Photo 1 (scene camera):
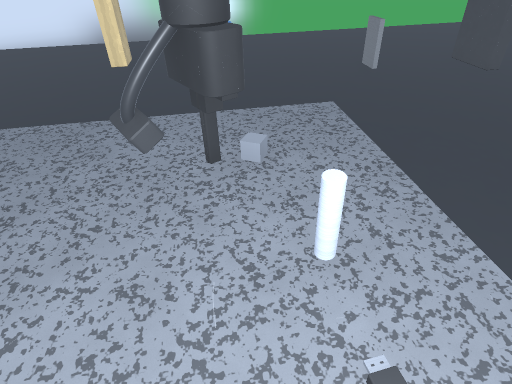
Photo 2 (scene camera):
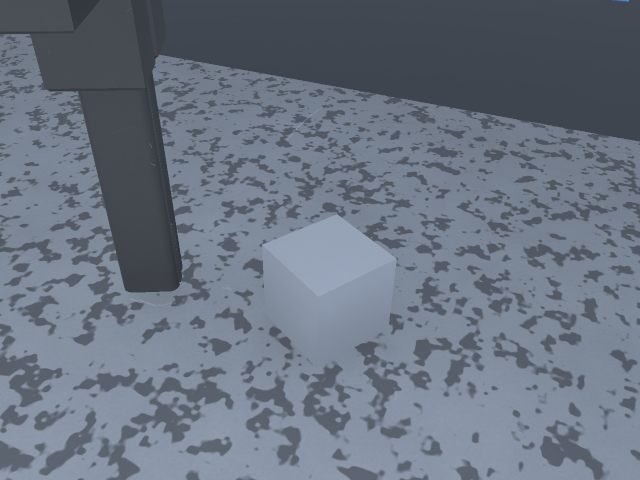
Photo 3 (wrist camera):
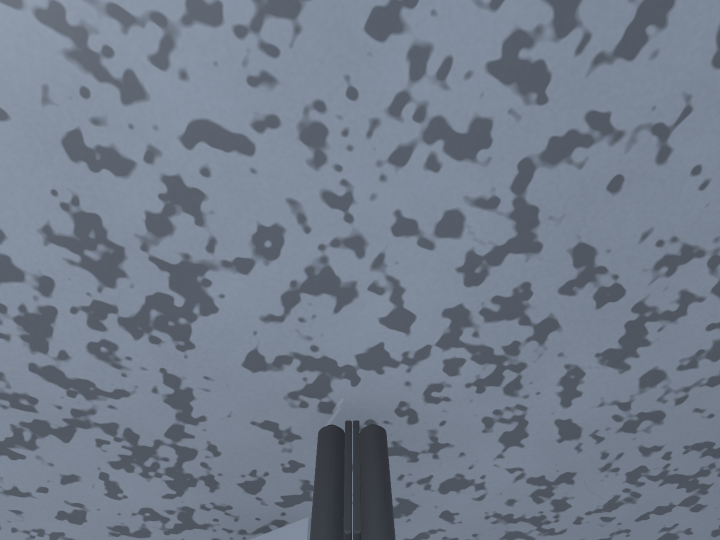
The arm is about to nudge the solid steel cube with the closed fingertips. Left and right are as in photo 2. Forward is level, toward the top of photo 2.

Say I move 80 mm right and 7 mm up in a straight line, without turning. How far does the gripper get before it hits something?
About 33 mm
